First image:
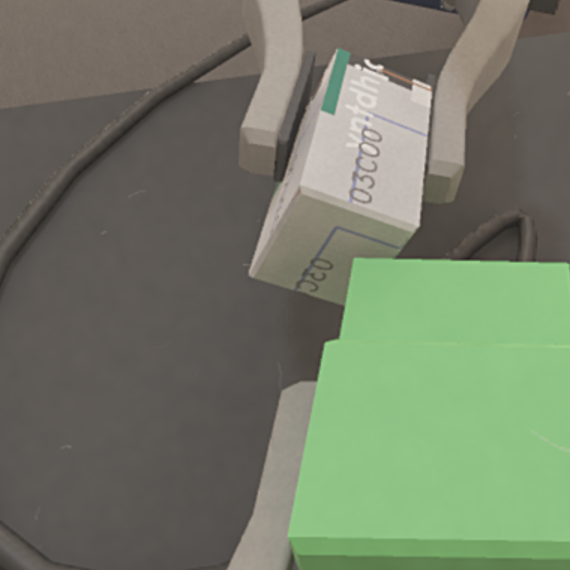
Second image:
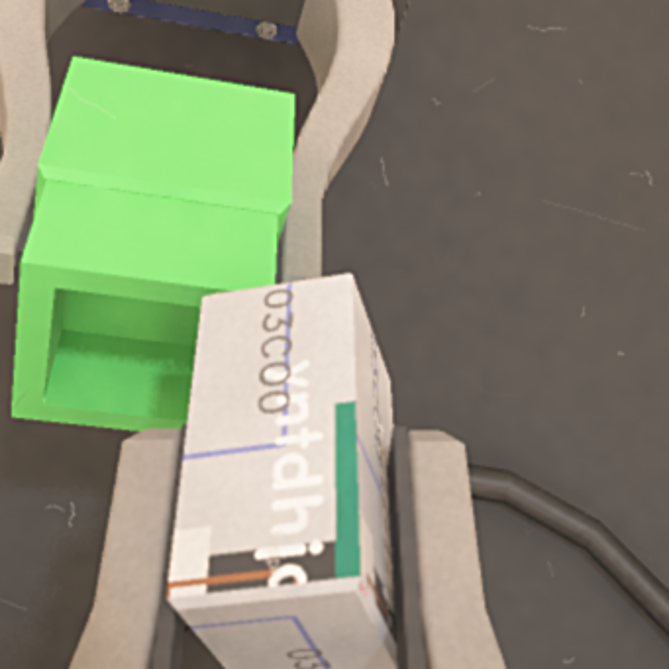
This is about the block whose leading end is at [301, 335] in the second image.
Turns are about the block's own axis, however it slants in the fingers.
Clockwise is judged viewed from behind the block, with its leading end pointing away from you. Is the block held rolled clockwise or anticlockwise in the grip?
anticlockwise
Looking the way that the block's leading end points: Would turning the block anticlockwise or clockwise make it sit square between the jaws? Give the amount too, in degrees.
clockwise, 15°
